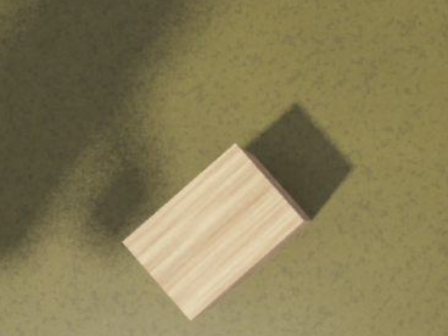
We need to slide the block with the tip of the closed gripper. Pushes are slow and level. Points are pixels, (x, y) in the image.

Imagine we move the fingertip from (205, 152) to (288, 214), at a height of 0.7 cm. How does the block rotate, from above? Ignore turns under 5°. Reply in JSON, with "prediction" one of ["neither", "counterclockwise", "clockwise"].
{"prediction": "clockwise"}

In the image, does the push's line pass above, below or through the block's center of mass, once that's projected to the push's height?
Above it

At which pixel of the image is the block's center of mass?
(225, 230)

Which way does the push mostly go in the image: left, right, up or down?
right
